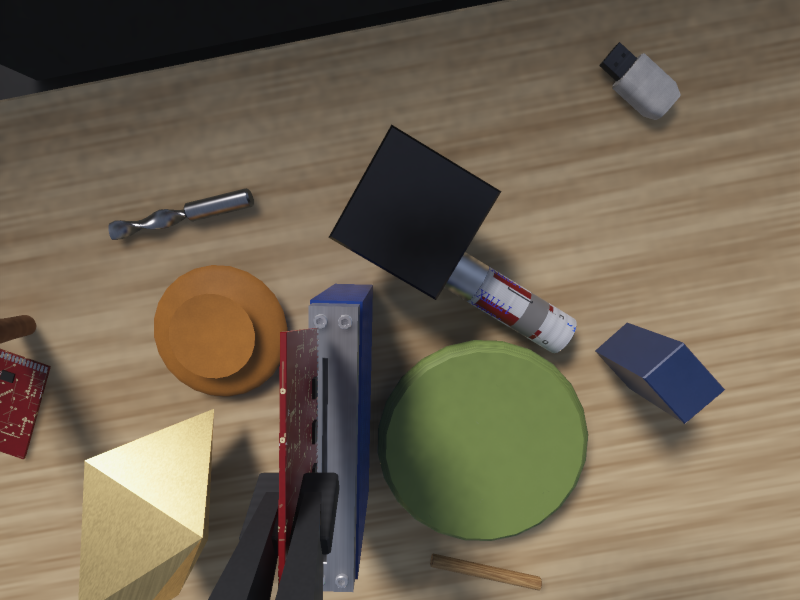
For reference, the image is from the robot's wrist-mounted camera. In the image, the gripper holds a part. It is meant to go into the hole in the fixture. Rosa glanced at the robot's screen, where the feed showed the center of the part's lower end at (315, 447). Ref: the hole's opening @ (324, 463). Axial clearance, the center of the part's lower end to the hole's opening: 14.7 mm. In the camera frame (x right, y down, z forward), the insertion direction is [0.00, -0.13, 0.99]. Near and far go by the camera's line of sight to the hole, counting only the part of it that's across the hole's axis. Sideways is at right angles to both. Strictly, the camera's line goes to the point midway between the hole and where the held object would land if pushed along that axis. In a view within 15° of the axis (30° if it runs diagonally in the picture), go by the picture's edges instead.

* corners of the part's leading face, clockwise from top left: (313, 333), (318, 333), (317, 563), (312, 564)
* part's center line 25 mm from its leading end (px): (304, 471)
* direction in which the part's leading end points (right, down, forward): [-0.06, 0.05, 1.00]
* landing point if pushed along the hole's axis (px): (322, 429)

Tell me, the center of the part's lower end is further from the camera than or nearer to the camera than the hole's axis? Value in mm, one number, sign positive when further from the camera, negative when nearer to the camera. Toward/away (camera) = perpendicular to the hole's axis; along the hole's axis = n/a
-13

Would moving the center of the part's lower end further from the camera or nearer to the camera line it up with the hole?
further

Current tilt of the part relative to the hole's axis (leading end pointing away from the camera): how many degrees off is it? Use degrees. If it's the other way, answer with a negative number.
11

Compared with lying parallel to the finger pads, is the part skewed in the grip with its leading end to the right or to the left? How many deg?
left, 3°

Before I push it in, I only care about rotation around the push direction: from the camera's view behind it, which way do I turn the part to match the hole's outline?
Clockwise
